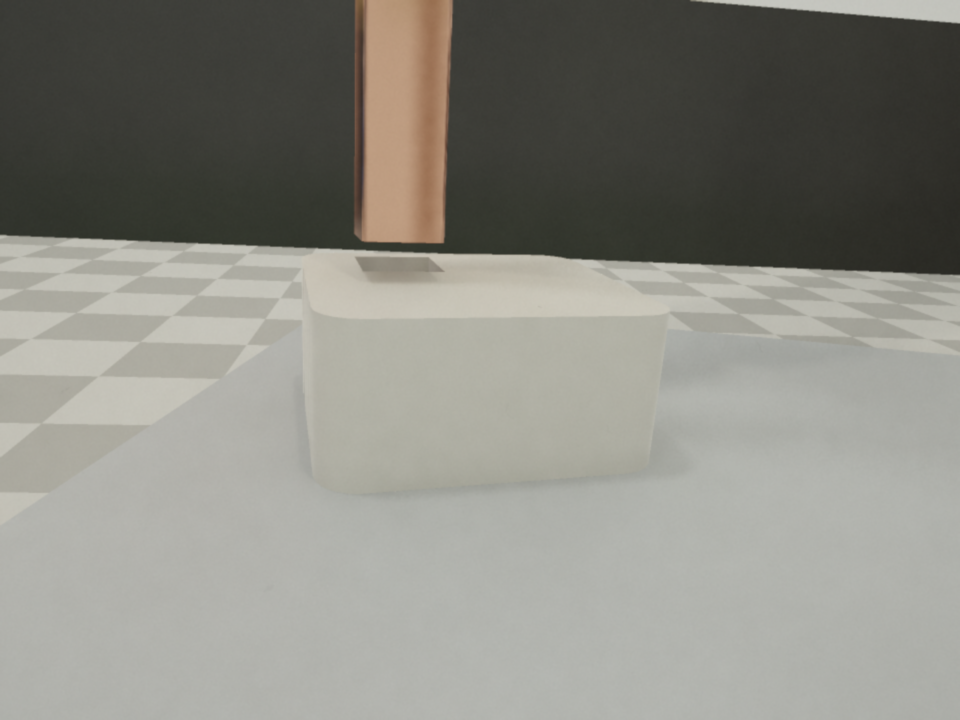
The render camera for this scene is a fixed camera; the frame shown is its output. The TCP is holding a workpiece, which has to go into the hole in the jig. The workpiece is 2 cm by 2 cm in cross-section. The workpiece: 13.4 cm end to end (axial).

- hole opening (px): x=397, y=263
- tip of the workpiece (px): x=397, y=237
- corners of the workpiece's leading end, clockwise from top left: x=353, y=233, x=428, y=234, x=445, y=243, x=362, y=241
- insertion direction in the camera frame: [-0.06, 0.95, 0.30]
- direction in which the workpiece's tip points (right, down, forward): [-0.05, 0.97, 0.25]
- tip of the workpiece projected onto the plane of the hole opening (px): x=396, y=275
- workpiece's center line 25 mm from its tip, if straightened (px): x=400, y=134
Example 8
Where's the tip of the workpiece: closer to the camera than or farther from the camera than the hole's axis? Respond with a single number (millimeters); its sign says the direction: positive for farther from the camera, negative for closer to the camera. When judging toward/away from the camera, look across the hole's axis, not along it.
-15.8
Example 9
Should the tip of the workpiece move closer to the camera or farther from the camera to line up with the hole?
farther
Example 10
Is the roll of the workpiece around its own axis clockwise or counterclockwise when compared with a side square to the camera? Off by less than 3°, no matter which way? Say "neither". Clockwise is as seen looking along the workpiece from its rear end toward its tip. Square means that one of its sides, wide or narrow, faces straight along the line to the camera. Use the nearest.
counterclockwise
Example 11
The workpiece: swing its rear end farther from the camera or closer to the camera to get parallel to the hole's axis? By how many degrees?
3° closer
